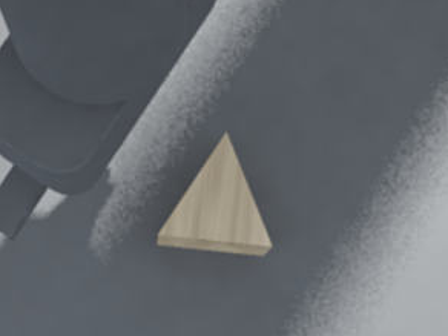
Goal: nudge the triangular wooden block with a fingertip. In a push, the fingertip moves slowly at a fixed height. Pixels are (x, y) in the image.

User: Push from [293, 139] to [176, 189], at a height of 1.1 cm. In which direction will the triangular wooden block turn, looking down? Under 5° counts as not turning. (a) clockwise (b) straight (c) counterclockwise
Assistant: c
